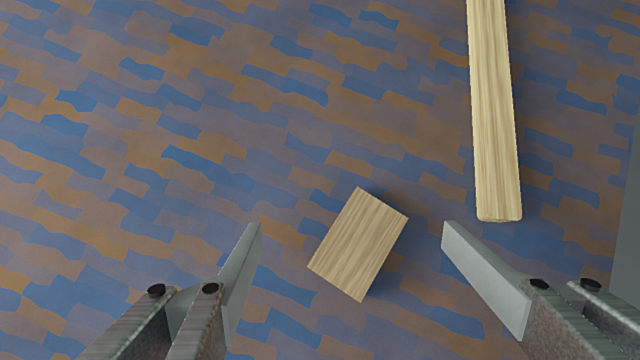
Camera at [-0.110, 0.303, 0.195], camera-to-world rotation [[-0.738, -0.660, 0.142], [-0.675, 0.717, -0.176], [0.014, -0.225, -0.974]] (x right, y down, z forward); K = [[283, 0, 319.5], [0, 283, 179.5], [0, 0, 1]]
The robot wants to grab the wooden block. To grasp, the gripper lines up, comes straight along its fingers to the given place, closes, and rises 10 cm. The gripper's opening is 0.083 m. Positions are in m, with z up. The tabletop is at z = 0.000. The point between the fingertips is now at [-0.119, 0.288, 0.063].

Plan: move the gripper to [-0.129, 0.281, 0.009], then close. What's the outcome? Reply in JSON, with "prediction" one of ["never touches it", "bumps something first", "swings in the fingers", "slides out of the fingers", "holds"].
{"prediction": "holds"}

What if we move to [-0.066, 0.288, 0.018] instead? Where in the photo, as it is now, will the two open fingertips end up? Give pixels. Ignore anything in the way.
[216, 181] and [346, 180]
